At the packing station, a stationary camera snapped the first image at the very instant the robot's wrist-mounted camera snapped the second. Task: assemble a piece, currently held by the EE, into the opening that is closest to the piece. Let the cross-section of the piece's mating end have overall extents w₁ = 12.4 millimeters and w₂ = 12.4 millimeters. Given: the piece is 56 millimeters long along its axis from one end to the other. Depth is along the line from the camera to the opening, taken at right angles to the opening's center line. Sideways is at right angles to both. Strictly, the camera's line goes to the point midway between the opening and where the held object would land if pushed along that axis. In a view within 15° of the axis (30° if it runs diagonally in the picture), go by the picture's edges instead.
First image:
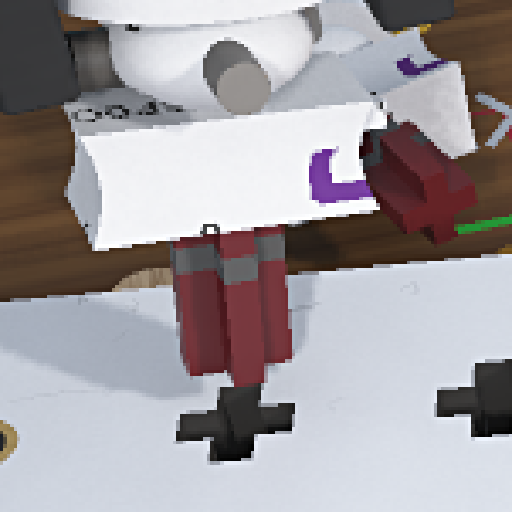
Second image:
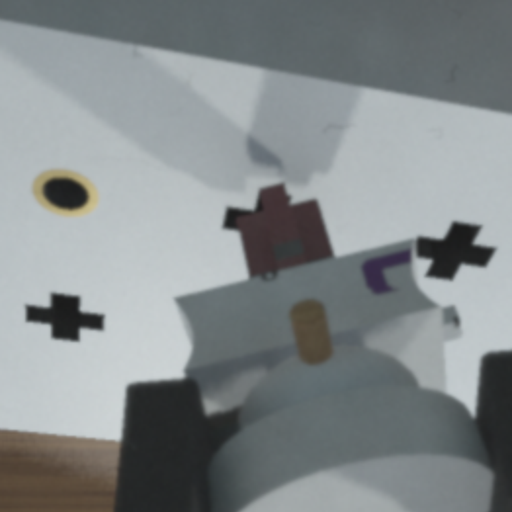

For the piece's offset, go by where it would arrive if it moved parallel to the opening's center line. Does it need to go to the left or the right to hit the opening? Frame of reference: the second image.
left
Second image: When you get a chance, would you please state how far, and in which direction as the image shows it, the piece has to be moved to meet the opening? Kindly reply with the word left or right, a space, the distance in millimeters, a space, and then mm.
left 2 mm
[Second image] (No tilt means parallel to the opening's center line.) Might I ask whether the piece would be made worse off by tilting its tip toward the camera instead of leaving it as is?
No
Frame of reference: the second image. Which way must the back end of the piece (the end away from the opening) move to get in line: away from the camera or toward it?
Away from the camera
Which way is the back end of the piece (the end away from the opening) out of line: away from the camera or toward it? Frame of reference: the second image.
Toward it
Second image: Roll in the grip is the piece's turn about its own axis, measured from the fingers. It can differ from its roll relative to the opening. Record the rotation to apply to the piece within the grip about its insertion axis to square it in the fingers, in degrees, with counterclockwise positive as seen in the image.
-4°
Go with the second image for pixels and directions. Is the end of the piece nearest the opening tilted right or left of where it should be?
left
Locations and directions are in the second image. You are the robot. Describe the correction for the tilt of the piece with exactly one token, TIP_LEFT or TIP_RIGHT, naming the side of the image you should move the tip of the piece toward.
TIP_RIGHT
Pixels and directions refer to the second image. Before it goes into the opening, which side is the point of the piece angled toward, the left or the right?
It's angled toward the left.
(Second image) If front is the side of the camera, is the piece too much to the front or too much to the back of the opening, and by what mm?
Too much to the front, 6 mm.
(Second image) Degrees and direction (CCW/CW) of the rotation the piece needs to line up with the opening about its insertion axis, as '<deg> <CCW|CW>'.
21 CW
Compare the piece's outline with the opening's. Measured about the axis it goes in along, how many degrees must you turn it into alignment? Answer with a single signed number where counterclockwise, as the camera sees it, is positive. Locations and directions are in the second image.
-21 degrees
